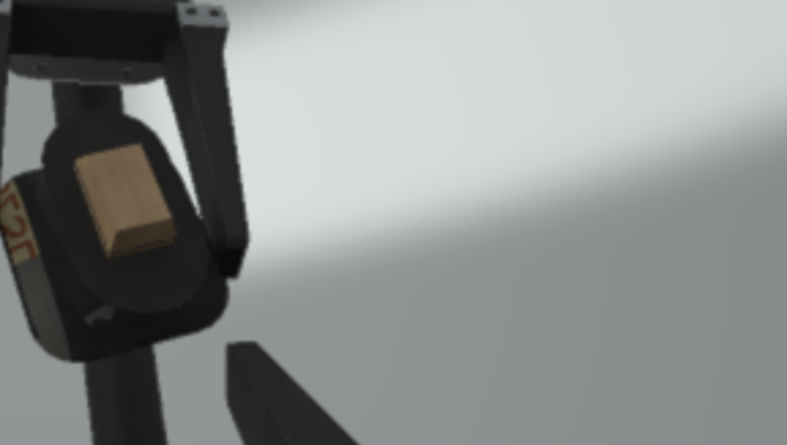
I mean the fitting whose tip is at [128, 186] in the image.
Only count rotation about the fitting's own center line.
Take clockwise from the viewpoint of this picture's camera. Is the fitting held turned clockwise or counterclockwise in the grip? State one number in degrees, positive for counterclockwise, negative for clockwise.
18
